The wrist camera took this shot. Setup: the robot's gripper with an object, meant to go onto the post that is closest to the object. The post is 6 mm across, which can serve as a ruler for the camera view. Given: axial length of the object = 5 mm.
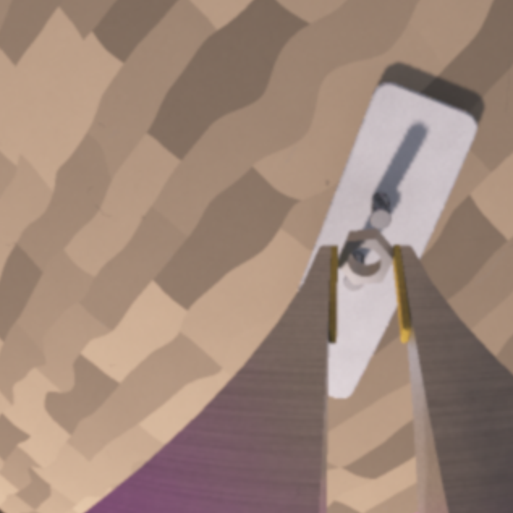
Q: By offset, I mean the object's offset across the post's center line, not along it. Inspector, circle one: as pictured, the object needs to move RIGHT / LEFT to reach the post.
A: Right
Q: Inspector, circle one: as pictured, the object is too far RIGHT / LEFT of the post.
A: Left
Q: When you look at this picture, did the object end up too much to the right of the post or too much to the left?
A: left
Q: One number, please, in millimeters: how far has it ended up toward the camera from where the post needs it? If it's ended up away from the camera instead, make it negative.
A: +6.2 mm
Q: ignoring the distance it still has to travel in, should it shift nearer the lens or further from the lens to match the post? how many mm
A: further from the lens, 6.2 mm
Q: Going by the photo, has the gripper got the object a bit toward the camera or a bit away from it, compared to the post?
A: A bit toward the camera, 6.2 mm.
